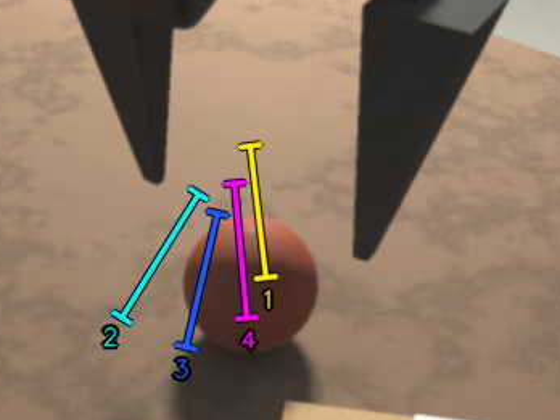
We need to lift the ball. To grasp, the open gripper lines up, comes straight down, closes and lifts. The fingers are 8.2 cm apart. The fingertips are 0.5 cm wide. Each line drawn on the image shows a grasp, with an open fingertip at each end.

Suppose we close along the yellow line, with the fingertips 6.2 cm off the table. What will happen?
The fingers miss it, and close on air.
